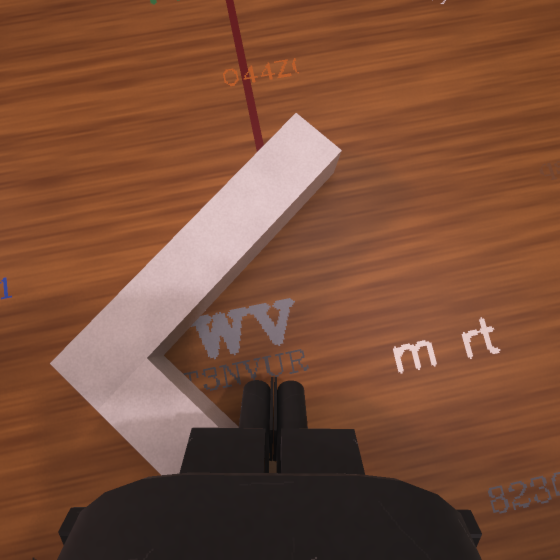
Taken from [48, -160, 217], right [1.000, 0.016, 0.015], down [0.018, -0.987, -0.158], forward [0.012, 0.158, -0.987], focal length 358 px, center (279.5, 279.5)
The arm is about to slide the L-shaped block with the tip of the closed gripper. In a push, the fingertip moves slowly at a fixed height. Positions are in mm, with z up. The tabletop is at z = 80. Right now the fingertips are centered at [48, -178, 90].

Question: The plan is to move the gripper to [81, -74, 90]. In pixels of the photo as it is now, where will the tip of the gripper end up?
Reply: [362, 116]

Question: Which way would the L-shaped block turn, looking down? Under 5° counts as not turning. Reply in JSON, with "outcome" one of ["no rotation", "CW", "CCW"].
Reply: {"outcome": "no rotation"}
